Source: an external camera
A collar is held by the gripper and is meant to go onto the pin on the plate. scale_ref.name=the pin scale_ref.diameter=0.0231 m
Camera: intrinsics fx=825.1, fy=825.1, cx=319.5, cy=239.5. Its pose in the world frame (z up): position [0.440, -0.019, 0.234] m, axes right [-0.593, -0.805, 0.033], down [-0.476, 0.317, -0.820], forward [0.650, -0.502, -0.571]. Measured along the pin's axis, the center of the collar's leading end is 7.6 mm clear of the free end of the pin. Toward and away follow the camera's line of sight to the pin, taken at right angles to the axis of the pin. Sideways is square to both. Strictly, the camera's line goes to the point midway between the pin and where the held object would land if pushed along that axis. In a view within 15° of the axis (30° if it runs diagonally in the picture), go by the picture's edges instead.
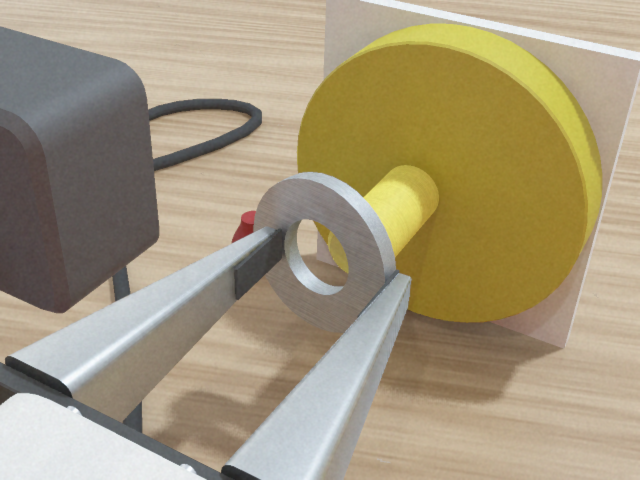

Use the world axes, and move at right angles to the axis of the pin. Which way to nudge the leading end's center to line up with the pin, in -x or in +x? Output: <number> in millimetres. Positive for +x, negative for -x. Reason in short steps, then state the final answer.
Move right ≈ 7.3 mm, along [-0.78, -0.35, -0.53]
Move away from the camera ≈ -0.2 mm, along [0.48, 0.22, -0.85]
x: 7.3 × -0.78 + -0.2 × 0.48 = -5.8 mm
Answer: -5.8

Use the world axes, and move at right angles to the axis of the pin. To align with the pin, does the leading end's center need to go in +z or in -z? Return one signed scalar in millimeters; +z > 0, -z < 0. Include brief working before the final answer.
Move right ≈ 7.3 mm, along [-0.78, -0.35, -0.53]
Move away from the camera ≈ -0.2 mm, along [0.48, 0.22, -0.85]
z: 7.3 × -0.53 + -0.2 × -0.85 = -3.7 mm
Answer: -3.7

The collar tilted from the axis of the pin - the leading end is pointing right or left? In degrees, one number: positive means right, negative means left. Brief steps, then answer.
Leading end at (327, 250)
10 mm back along its center line: (309, 261)
If it were straight, that would be at (313, 264)
The difference has a component of 5.1 px left
At about 3.03 px/mm, that's 5.1 / 3.03 = 1.7 mm
Its rear end leans asin(1.7 / 10) = 10° that way, so its leading end points right
Answer: 10

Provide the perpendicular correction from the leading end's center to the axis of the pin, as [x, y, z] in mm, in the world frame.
[-5.8, -2.6, -3.7]

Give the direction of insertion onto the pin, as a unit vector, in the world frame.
[0.41, -0.91, 0.00]

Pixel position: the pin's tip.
(354, 253)

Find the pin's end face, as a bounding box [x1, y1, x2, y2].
[330, 229, 379, 277]

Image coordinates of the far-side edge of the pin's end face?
(340, 267)

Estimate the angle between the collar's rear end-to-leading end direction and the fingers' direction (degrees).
10°

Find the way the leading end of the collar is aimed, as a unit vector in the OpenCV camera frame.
[0.62, -0.37, 0.69]

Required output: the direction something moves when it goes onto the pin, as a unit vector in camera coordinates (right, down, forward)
[0.49, -0.48, 0.72]

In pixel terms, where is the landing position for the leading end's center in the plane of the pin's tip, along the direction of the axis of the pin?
(338, 239)

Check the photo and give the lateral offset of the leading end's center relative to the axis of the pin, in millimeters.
7.3 mm
